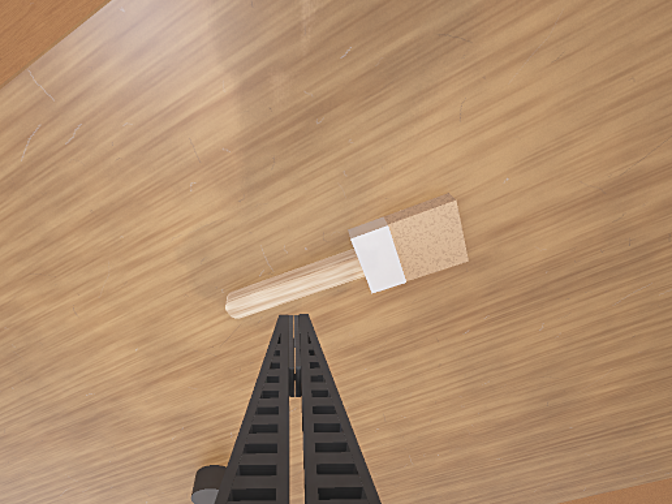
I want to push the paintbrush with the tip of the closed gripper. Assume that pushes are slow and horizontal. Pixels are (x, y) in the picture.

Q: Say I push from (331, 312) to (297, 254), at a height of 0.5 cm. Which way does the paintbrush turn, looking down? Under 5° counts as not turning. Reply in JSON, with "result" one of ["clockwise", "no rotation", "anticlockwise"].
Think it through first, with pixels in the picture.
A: In the picture, it goes mostly up.
The center of mass is at (362, 261).
The push's line passes left of the center of mass.
Pushing up, left of the center of mass, turns it clockwise.
Answer: {"result": "clockwise"}
